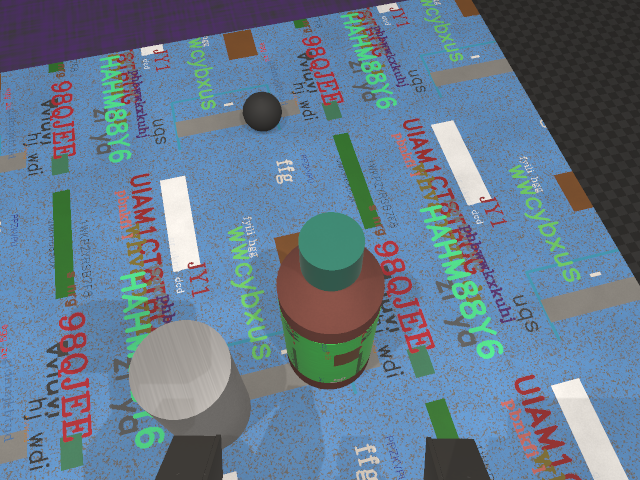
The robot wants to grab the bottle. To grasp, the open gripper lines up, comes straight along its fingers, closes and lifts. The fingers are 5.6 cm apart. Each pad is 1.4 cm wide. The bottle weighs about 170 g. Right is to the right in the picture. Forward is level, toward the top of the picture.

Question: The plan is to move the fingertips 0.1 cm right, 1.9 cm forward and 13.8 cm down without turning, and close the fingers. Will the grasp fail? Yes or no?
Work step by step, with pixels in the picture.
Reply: Open fingertips: (269, 459) and (379, 460)
Their height above the table: 4.0 cm
Way in: clear.
Between the pads: nothing. They close 5.9 cm to the side of it.
Answer: Yes

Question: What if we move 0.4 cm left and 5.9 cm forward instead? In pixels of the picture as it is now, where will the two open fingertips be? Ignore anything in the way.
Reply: (224, 265) and (395, 267)

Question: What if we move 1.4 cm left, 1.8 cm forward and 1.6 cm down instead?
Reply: (191, 404) and (368, 405)
